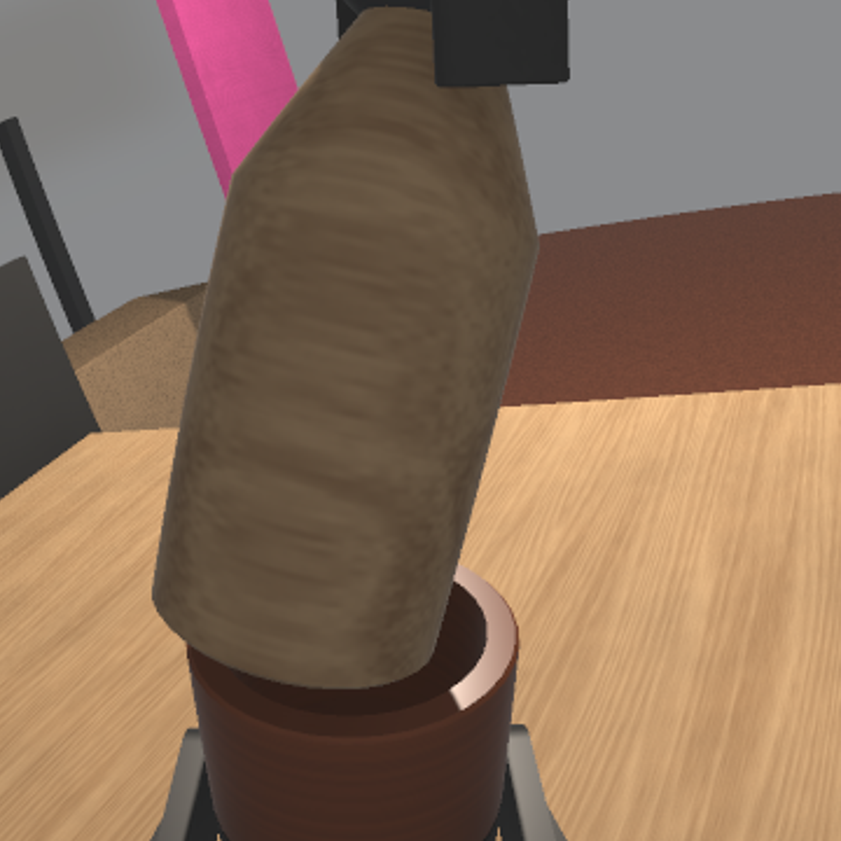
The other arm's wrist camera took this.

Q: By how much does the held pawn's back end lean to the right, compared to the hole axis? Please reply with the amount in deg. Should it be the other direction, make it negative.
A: 14

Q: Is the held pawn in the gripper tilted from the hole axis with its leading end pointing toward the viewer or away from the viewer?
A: toward

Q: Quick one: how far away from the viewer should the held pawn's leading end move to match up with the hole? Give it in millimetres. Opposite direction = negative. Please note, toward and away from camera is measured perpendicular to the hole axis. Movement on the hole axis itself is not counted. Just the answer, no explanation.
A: 4

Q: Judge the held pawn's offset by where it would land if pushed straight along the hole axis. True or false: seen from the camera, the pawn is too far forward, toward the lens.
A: True
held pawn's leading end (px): (293, 617)
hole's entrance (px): (352, 625)
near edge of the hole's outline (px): (361, 715)
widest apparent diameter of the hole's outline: 270 px
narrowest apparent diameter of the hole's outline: 160 px
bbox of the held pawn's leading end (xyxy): [157, 561, 426, 689]
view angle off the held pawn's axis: 65 degrees
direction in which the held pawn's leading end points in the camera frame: [-0.23, 0.96, 0.16]
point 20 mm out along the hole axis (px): (347, 419)
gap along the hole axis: 4 mm
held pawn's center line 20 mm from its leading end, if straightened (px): (280, 393)
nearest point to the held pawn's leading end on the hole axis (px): (351, 590)
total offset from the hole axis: 6 mm
